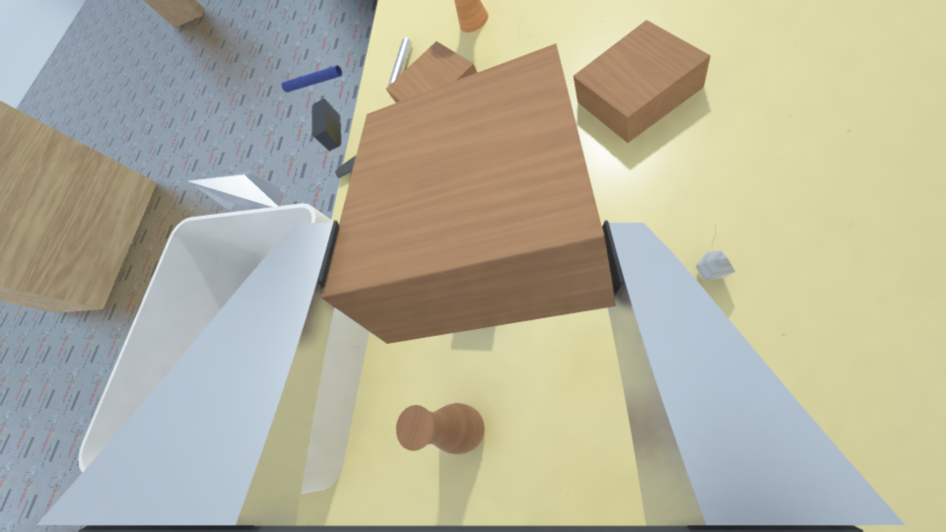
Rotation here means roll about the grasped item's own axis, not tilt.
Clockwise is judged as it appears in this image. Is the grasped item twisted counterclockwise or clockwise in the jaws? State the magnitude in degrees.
21 degrees counterclockwise
